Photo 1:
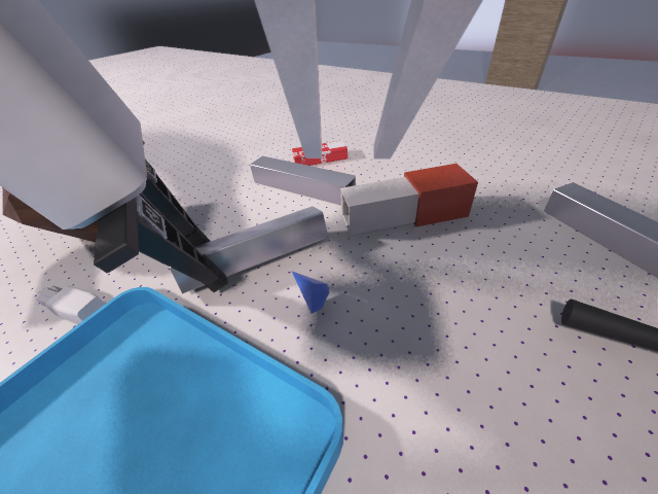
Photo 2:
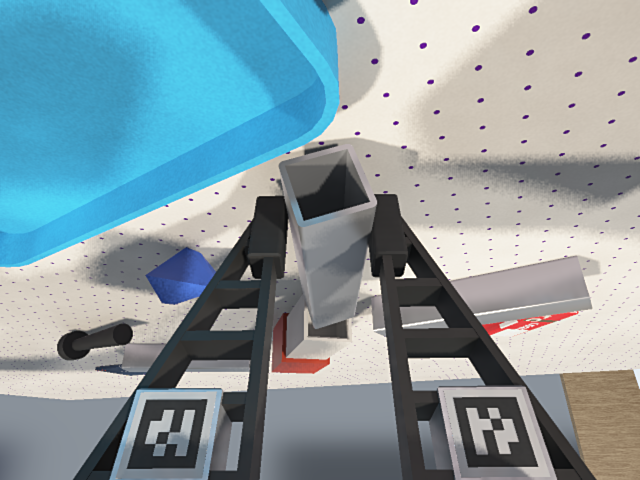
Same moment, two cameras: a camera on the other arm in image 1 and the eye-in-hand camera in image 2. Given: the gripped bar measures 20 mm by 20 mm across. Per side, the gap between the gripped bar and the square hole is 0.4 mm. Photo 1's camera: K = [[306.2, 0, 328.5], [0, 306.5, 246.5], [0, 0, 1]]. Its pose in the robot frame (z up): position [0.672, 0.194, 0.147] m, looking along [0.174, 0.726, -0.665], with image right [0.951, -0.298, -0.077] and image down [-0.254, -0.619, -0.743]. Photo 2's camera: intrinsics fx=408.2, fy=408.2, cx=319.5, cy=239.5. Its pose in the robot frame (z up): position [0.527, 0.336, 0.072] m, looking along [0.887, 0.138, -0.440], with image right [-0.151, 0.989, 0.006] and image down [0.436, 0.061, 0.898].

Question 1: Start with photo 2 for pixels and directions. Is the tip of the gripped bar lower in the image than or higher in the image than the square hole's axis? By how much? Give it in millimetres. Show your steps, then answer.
Tip at (328, 303), square hole at (328, 316)
Gap along the axis ≈ 20.1 mm
Pushed straight in, it lands at (317, 314)
Its miss has a component of 1.2 px up in the image
Scale that way ≈ 1.91 px/mm
Offset = 1.2 / 1.91 = 0.6 mm
So: higher, 0.6 mm
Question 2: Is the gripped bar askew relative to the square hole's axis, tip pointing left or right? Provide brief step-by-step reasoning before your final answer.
Tip at (328, 303)
50 mm back along its center line: (327, 261)
If it were straight, that would be at (364, 262)
The difference has a component of 35.9 px left
At about 2.66 px/mm, that's 35.9 / 2.66 = 13.5 mm
Its tail end leans asin(13.5 / 50) = 16° that way, so its tip points right
So: right
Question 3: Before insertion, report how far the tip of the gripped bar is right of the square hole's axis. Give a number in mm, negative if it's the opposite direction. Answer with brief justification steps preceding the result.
Tip at (328, 303), square hole at (328, 316)
Gap along the axis ≈ 20.1 mm
Pushed straight in, it lands at (317, 314)
Its miss has a component of 10.2 px left
Scale that way ≈ 1.89 px/mm
Offset = 10.2 / 1.89 = 5.4 mm
So: -5.4
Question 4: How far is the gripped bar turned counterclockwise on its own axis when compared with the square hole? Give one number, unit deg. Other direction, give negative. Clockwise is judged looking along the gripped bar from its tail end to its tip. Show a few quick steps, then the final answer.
Across its tip, its midline runs from (307, 309) to (348, 296)
Matched to the square hole, that would run from (306, 303) to (349, 302)
So it's rolled about 17° counterclockwise
So: +17
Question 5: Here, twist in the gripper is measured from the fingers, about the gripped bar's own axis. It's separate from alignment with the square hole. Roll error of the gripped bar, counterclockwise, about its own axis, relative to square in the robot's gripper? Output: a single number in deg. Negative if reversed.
+17
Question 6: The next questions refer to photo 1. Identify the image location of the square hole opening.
(345, 211)
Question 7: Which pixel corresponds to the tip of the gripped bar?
(320, 221)
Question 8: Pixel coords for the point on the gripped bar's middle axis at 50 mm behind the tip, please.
(253, 245)
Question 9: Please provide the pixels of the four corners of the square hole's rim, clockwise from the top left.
(341, 192), (348, 207), (349, 231), (342, 215)
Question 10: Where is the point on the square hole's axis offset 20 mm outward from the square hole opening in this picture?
(318, 216)
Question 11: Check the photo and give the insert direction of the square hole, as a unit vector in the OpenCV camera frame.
[0.98, -0.19, 0.10]
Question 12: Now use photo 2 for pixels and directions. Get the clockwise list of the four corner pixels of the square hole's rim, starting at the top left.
(308, 295), (346, 298), (348, 337), (308, 335)
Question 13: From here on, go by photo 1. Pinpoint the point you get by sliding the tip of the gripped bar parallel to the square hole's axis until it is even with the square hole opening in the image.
(347, 216)
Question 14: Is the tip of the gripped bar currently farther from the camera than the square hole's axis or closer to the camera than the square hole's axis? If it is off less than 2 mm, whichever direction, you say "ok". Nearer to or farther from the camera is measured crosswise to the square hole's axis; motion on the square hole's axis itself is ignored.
closer
